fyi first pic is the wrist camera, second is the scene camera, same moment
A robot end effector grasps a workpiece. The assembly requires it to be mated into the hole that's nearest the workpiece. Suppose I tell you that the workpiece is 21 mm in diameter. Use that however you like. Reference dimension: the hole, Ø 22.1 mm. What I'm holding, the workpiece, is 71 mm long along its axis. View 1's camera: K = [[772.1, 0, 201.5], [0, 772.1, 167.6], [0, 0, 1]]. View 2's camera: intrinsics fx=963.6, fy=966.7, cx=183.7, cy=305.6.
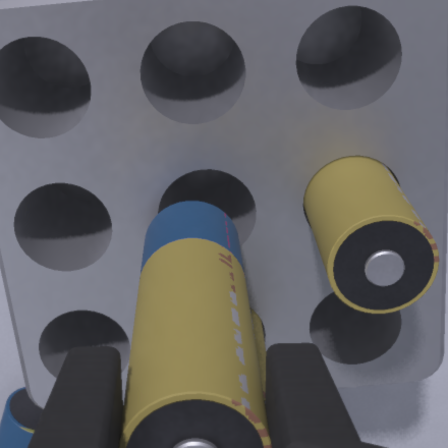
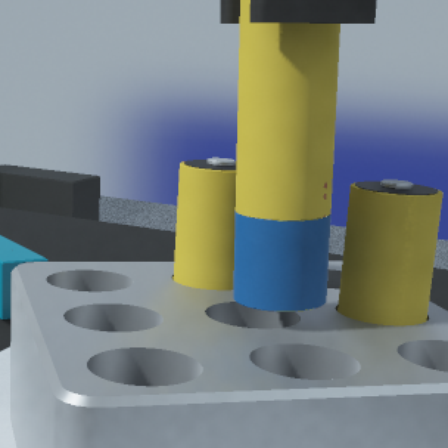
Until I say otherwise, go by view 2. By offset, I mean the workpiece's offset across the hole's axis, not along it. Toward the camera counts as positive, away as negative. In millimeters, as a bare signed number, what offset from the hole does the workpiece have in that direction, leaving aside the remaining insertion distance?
2

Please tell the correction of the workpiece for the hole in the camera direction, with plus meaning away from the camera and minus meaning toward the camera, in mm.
+2 mm

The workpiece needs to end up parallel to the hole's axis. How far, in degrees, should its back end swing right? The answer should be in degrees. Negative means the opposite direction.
3

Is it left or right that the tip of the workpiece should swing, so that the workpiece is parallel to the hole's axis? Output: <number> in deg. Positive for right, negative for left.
-3

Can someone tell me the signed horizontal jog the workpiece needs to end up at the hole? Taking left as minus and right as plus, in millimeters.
-6 mm

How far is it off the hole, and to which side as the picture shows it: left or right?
6 mm to the right
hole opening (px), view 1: (207, 214)
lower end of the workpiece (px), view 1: (191, 244)
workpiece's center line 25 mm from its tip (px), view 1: (192, 299)
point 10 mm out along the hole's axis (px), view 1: (208, 234)
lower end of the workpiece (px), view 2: (279, 300)
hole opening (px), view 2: (252, 314)
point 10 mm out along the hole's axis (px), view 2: (256, 272)
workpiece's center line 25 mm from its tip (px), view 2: (283, 189)
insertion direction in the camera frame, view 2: [-0.06, 0.96, 0.27]
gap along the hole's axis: 4 mm
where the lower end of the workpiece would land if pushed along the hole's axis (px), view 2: (278, 319)
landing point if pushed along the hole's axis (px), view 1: (191, 235)
